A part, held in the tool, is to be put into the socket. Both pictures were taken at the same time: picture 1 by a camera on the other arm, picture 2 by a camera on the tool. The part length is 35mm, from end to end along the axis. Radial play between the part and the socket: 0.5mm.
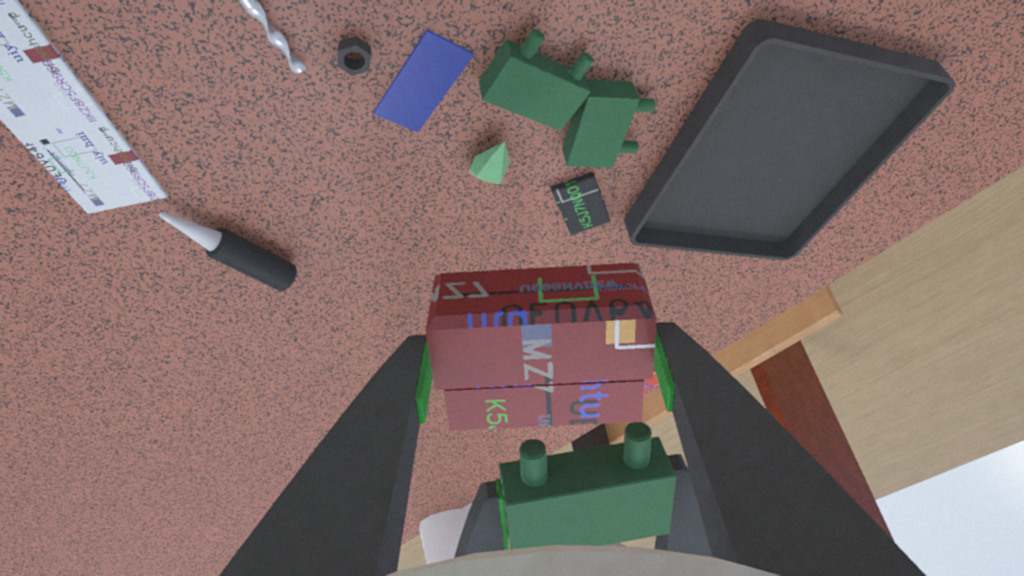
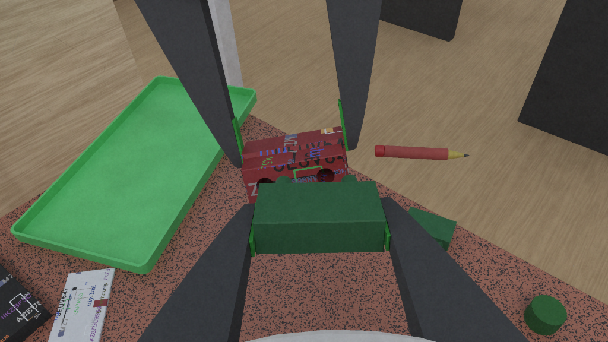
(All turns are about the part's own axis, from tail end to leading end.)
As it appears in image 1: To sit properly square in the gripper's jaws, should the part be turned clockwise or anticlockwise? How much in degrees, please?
clockwise, 2 degrees
